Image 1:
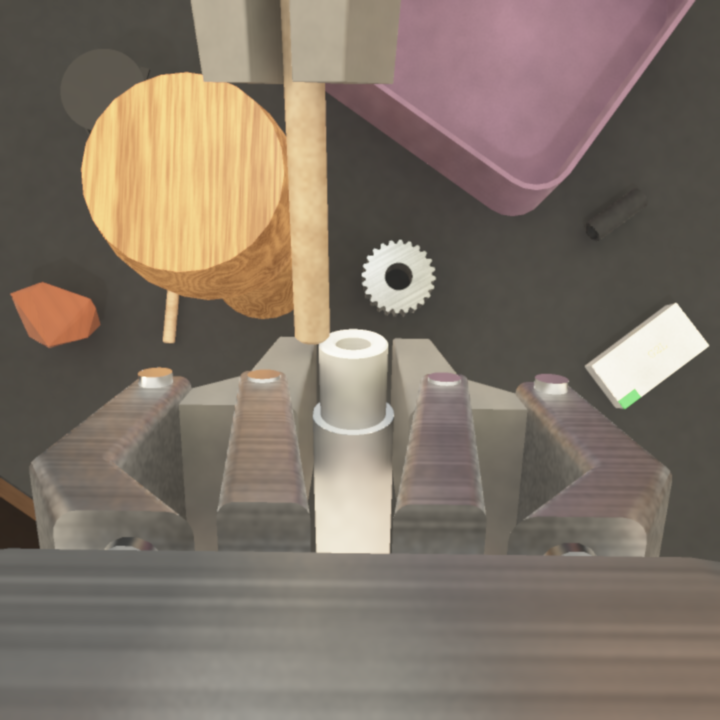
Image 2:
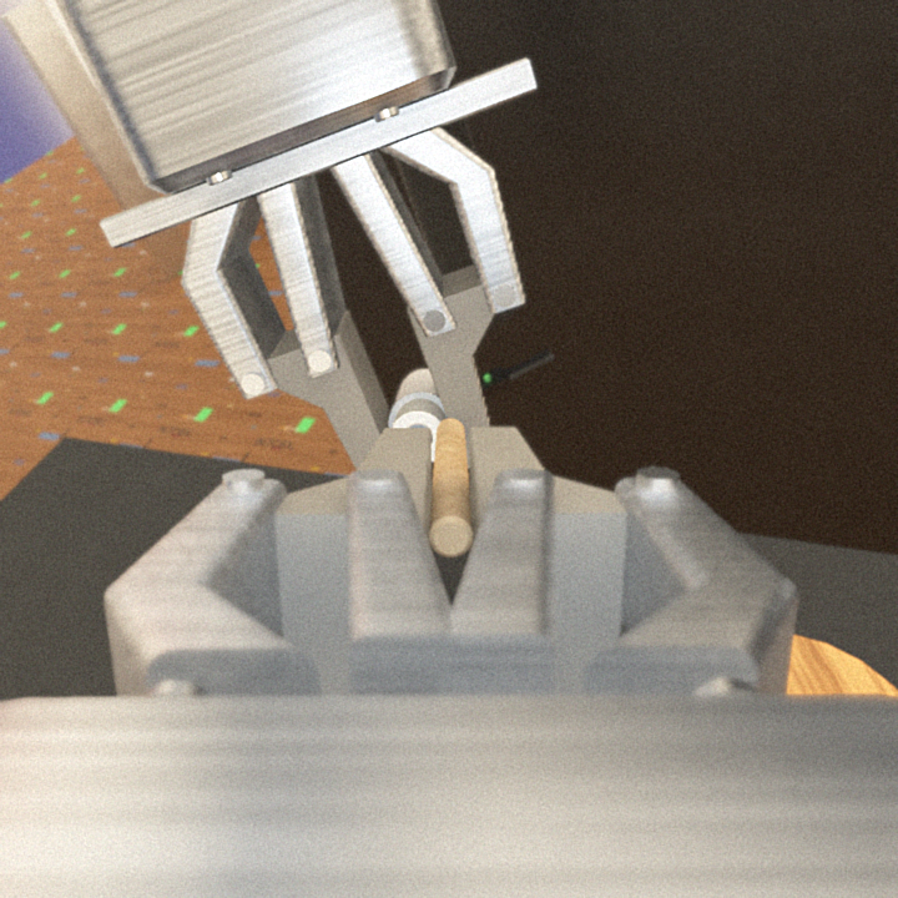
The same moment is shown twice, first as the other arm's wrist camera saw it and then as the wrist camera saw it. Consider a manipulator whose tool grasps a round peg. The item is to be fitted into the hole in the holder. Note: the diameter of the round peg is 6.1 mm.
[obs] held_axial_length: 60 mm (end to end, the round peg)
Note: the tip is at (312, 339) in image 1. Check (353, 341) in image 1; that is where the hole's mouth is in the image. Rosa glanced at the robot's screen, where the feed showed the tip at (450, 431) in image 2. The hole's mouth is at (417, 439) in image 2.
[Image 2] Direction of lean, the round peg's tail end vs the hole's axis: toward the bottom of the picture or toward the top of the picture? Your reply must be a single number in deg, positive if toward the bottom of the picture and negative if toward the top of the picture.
1
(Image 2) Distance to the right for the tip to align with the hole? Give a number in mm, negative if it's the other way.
-7.1
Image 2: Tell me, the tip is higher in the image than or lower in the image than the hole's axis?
higher
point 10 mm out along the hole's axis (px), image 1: (353, 288)
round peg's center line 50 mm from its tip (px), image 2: (450, 514)
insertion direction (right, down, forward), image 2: [0.01, -0.25, 0.97]
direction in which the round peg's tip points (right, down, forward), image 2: [0.00, -0.26, 0.97]
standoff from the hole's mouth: 0.2 mm
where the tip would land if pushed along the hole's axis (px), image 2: (450, 431)
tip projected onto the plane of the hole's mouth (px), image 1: (312, 340)
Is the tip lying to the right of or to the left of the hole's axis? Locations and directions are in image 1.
left
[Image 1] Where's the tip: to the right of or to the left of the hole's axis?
left
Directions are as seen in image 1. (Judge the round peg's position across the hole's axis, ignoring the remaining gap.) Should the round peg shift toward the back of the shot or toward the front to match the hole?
Toward the front
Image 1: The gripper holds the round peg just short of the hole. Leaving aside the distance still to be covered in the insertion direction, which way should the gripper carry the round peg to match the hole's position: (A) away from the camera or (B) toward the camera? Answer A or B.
B
